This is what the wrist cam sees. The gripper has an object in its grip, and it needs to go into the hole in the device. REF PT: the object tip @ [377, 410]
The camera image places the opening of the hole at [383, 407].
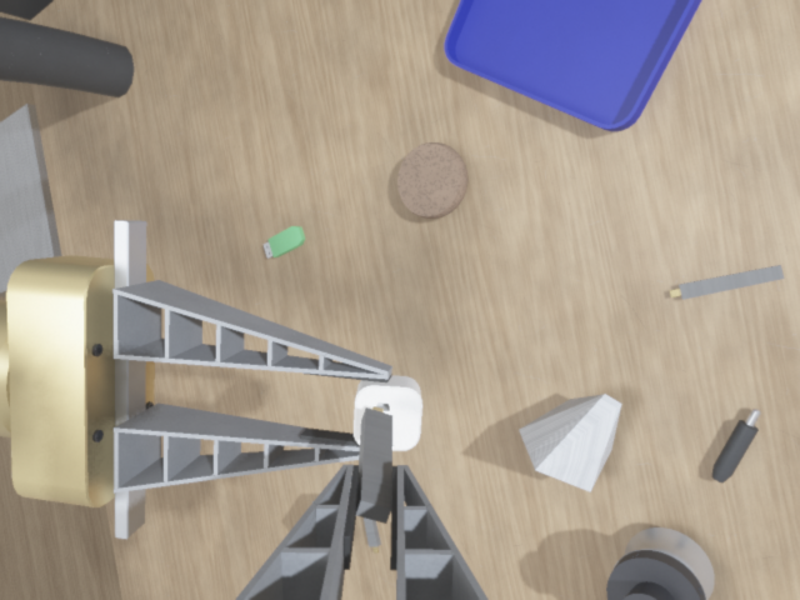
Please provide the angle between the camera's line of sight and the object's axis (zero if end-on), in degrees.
24°

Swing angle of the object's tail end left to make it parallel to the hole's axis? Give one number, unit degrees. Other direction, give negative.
1

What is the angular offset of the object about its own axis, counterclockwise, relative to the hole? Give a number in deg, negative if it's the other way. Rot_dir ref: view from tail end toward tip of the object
-14

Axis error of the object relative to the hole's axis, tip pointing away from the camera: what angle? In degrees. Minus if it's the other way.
-6

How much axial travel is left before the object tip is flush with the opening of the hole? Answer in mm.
8.5 mm

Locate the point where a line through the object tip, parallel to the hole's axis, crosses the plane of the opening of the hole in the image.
[377, 402]

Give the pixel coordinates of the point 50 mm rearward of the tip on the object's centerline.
[374, 485]

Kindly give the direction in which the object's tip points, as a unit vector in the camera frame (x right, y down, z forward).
[-0.02, -0.25, 0.97]

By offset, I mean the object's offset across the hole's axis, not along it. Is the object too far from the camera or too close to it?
Too close to the camera, by 1.6 mm.

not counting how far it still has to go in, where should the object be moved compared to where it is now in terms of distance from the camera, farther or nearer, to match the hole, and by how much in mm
farther, 1.6 mm

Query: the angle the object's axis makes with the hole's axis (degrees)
6°
